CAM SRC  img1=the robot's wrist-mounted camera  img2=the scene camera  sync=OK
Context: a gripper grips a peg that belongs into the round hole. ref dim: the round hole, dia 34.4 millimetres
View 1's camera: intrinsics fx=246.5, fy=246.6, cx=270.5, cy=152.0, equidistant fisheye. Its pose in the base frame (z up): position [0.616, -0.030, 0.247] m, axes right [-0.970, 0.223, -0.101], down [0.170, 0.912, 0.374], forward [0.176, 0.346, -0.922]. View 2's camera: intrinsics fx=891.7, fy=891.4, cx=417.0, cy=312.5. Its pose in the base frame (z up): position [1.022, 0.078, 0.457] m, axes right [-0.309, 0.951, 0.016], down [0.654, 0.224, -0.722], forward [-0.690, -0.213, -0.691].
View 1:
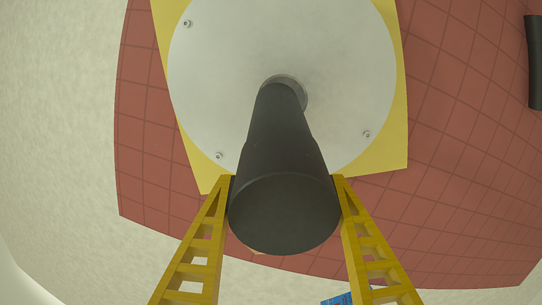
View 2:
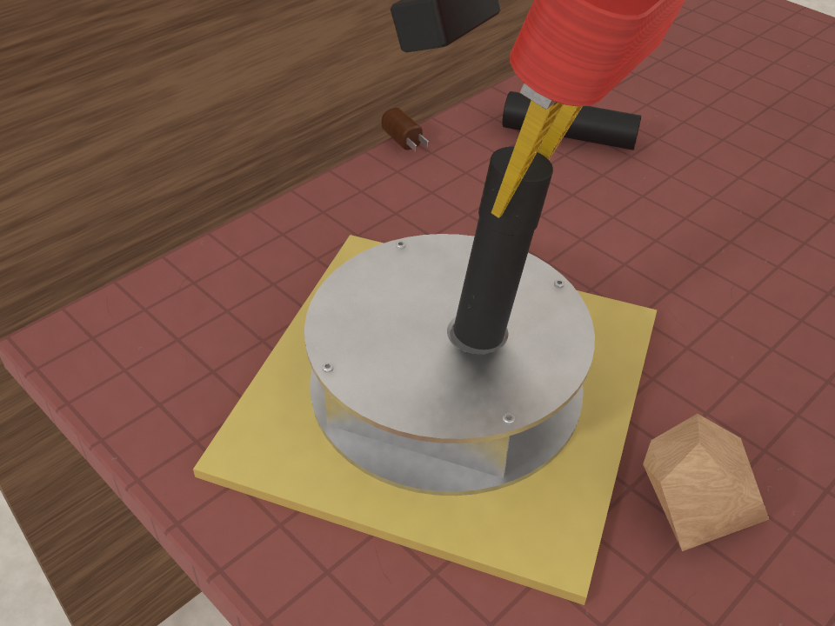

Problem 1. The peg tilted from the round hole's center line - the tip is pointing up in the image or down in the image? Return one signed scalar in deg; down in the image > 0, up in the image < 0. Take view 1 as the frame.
-5
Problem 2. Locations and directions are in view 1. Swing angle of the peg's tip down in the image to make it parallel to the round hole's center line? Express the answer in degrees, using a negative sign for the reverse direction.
5
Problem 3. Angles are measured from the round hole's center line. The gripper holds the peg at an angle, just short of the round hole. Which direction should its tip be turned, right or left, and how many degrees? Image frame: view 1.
Right, 6 degrees
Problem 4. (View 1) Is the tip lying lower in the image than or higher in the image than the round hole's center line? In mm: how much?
Lower, 2.5 mm
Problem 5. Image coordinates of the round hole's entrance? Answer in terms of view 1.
[282, 99]
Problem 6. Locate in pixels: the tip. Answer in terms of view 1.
[276, 103]
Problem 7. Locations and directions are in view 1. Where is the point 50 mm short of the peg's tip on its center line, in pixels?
[278, 128]
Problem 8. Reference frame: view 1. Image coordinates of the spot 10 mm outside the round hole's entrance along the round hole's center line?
[281, 101]
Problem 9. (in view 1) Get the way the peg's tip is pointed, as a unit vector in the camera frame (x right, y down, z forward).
[0.00, -0.46, 0.89]
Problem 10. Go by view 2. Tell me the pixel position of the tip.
[478, 331]
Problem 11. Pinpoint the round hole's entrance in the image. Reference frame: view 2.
[477, 332]
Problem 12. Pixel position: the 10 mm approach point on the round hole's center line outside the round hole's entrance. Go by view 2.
[478, 320]
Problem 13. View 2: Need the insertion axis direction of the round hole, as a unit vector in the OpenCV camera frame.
[-0.02, 0.72, 0.69]
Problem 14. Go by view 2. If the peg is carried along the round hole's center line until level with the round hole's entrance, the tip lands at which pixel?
[478, 337]
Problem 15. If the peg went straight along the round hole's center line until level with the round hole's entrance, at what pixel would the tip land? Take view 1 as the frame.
[277, 102]
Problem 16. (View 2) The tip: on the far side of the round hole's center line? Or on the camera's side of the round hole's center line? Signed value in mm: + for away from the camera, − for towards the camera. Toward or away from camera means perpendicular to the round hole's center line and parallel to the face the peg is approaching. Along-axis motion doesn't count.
-4.6
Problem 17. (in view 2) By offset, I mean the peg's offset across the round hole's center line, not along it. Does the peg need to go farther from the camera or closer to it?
Farther from the camera, by 4.6 mm.
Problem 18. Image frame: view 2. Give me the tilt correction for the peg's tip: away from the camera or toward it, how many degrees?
Away from the camera, 3°
